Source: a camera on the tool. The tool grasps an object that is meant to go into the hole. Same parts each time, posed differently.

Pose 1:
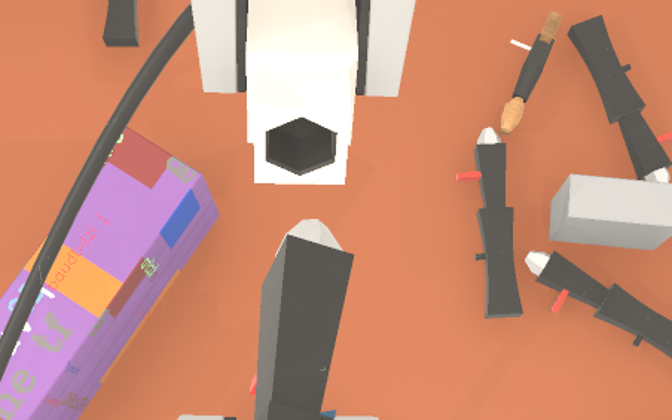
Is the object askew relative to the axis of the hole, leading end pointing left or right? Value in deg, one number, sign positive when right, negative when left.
6
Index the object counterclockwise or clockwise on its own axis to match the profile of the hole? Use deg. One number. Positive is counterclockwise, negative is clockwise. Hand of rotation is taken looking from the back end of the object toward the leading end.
17
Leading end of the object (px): (312, 228)
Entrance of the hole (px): (300, 147)

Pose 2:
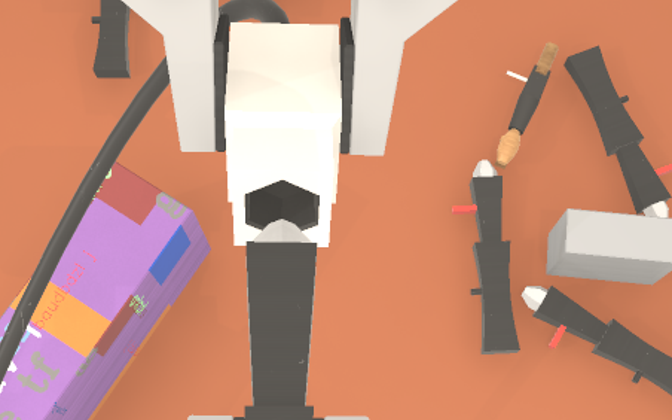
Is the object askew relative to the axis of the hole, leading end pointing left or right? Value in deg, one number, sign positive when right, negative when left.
0
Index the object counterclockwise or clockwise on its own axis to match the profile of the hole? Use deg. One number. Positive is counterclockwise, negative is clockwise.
0
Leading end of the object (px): (281, 228)
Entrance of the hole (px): (282, 210)

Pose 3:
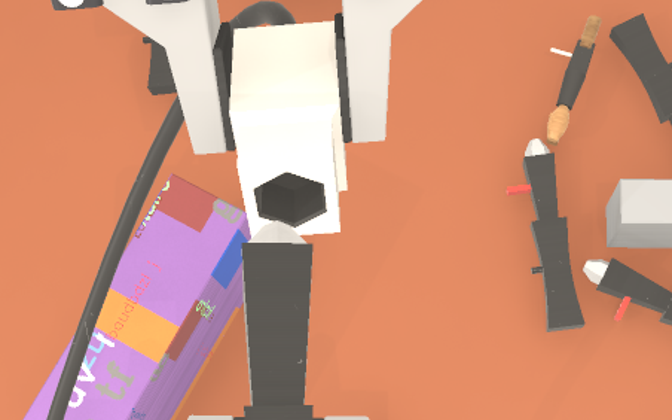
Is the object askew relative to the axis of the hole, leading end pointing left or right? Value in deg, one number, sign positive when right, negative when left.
-1
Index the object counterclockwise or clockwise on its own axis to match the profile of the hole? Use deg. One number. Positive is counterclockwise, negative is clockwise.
7
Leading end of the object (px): (276, 230)
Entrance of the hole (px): (290, 200)

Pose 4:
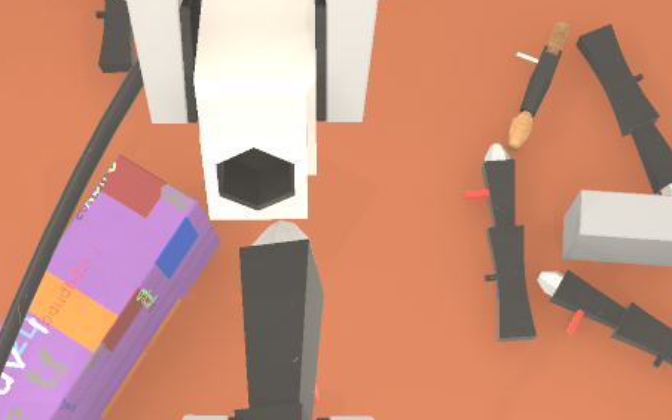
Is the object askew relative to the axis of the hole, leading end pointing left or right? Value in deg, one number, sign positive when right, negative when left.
0
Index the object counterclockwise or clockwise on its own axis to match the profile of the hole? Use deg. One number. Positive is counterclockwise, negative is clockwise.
-10
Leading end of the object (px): (283, 229)
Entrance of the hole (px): (256, 180)

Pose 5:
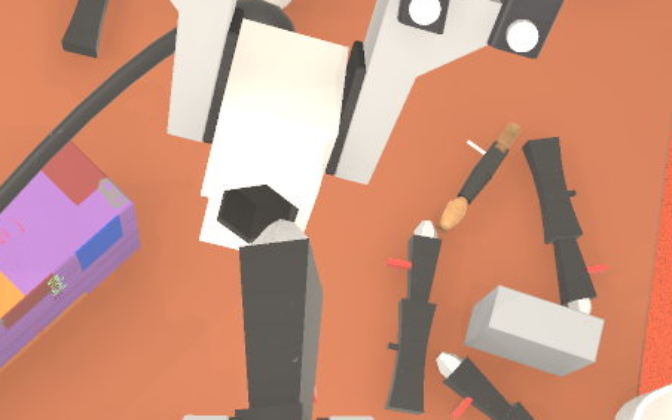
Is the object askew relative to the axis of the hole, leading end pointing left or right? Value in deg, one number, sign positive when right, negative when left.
-6
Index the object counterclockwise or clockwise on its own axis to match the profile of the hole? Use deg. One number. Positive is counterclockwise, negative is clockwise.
-24
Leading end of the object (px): (282, 228)
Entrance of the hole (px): (257, 214)

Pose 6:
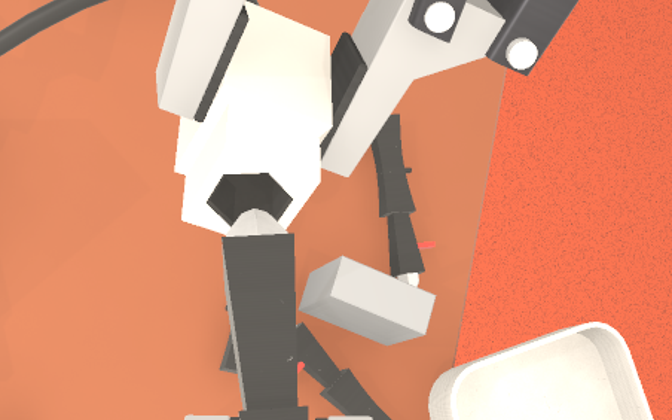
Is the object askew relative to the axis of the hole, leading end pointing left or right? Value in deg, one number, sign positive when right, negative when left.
-6
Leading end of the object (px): (254, 217)
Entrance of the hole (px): (249, 201)

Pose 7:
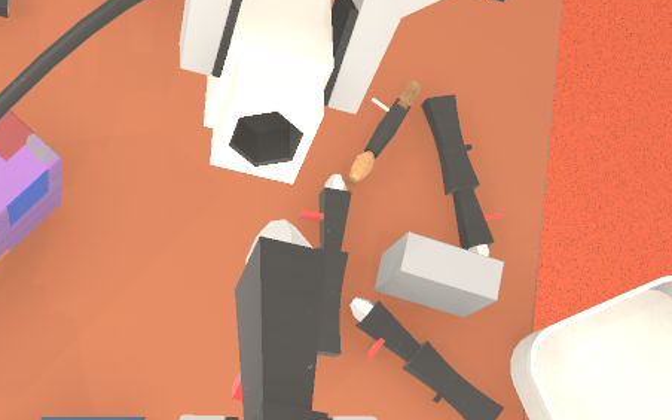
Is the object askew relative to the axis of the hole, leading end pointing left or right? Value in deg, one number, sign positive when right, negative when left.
0
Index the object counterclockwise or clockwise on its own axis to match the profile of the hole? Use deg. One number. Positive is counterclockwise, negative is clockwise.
1
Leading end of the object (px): (280, 228)
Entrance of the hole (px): (266, 139)

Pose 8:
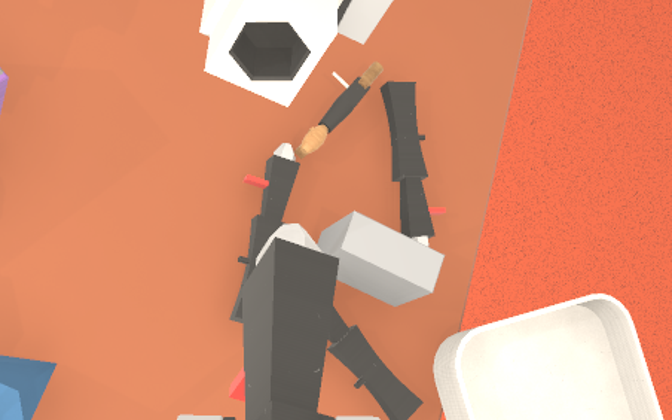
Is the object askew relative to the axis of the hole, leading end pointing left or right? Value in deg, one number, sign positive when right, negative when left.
0
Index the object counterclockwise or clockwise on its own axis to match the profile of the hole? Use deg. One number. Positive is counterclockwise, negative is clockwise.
-3
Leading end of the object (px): (292, 232)
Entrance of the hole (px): (269, 52)
